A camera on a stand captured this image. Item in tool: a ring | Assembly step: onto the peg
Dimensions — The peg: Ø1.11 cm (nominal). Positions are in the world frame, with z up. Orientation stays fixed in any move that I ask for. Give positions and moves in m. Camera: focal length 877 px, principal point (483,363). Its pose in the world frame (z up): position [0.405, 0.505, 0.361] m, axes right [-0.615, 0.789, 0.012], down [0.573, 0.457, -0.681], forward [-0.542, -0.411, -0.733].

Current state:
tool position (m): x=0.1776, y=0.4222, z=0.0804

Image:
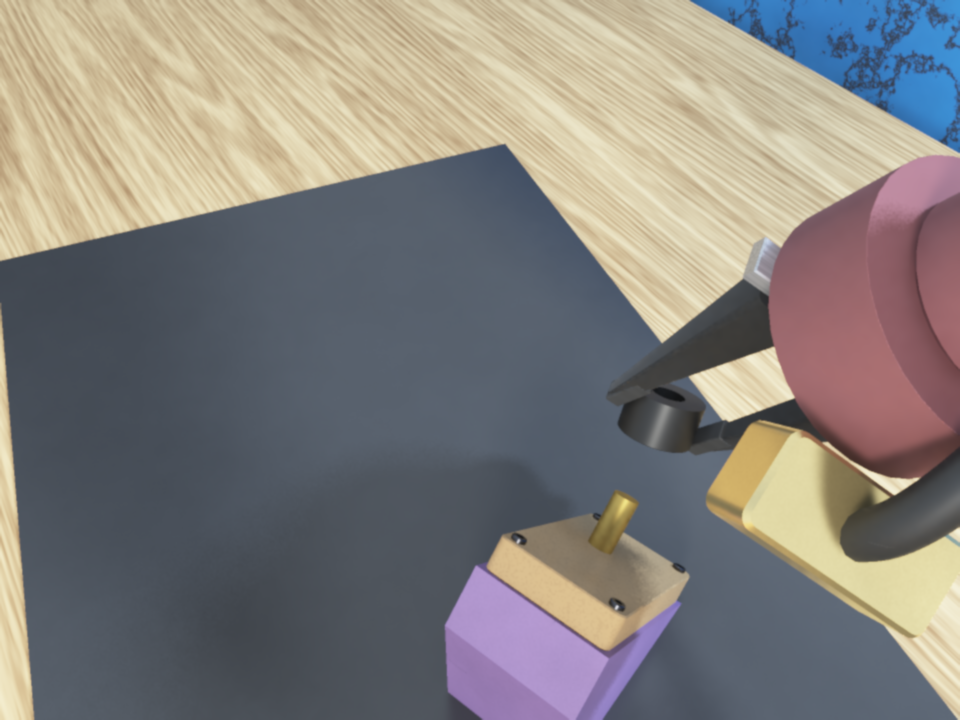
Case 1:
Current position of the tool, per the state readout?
x=0.1776, y=0.4222, z=0.0804
